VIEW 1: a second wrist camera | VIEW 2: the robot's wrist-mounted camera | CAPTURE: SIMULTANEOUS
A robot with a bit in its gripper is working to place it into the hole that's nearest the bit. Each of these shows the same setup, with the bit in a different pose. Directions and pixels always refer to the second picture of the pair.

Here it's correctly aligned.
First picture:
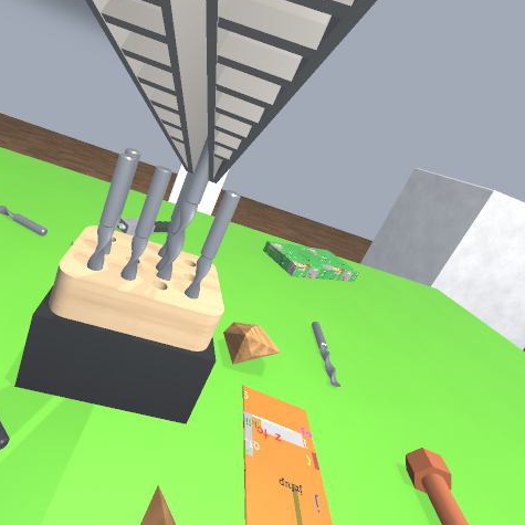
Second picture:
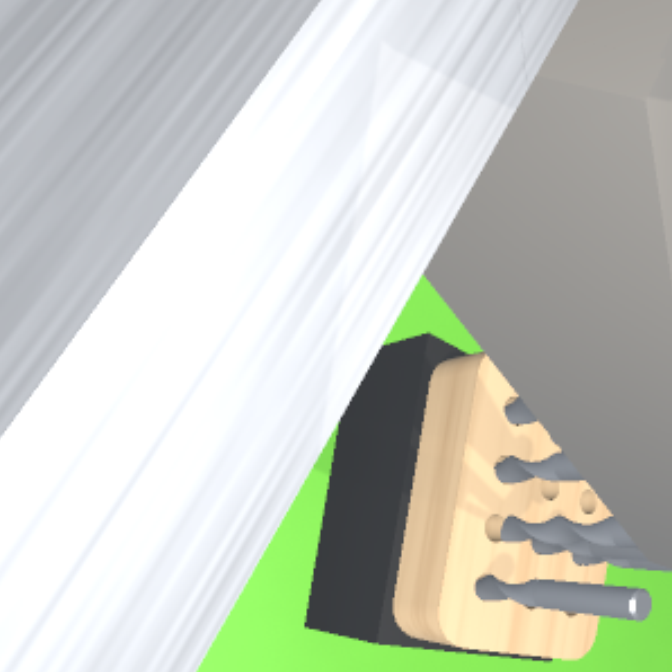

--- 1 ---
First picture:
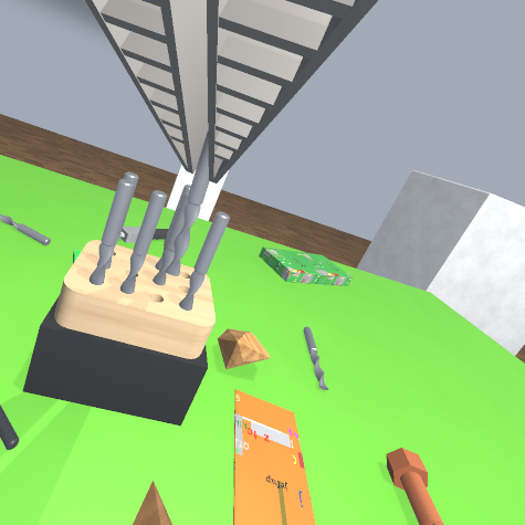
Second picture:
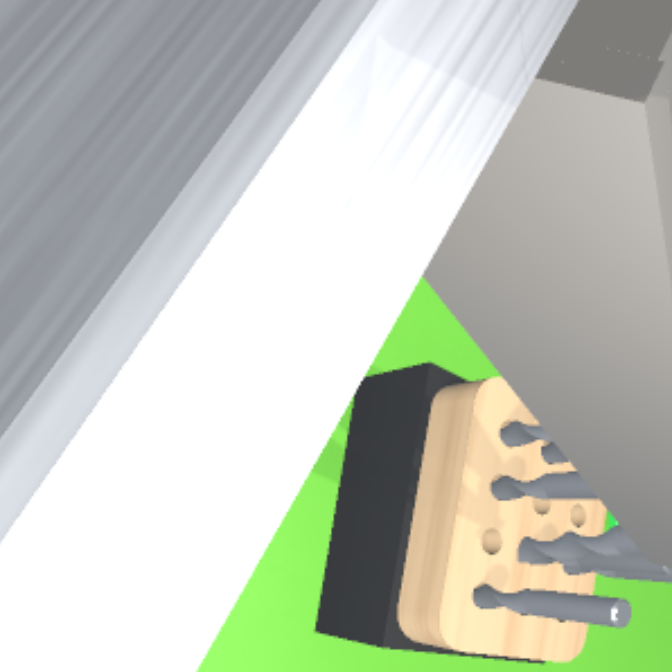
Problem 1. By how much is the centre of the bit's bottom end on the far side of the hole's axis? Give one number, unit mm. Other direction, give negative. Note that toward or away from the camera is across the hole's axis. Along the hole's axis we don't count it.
-3.0
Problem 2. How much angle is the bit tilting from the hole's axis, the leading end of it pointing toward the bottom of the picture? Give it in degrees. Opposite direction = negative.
5.2
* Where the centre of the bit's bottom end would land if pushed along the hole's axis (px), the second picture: [481, 547]

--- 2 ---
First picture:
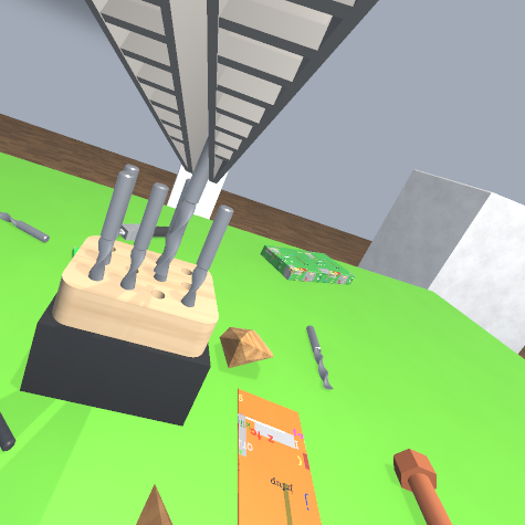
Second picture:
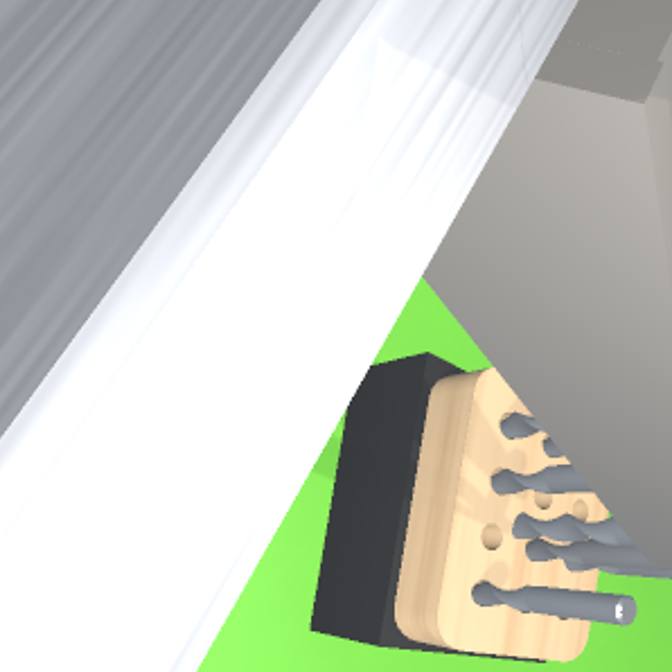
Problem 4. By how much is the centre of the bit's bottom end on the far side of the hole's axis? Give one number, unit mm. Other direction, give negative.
-1.2
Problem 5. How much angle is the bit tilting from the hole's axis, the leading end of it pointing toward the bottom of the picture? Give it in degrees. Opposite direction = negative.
-0.8
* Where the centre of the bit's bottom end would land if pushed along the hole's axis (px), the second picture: [487, 524]

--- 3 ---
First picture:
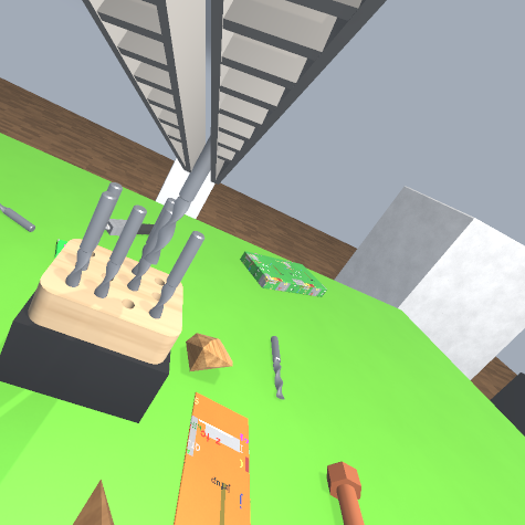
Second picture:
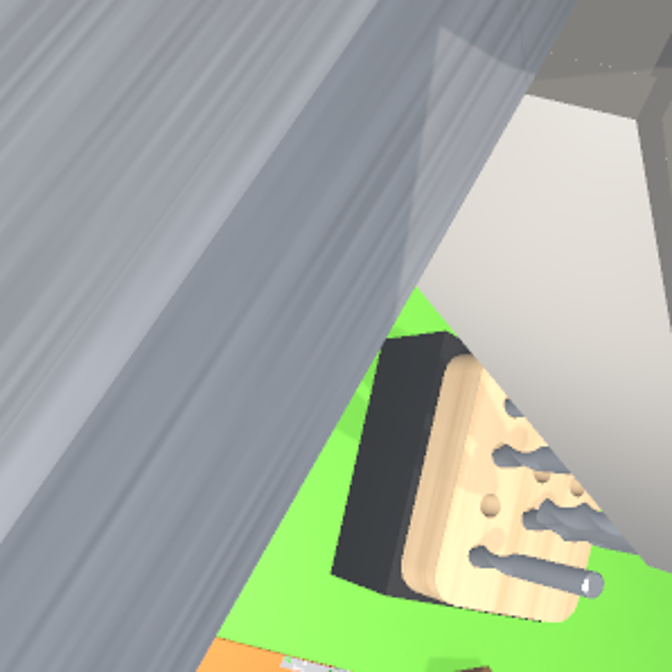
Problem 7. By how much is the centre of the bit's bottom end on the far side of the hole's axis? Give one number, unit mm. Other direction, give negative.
-4.0
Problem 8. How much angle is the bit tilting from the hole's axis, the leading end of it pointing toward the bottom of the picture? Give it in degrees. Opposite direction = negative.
0.6
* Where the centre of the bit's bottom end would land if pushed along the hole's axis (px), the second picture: [478, 500]
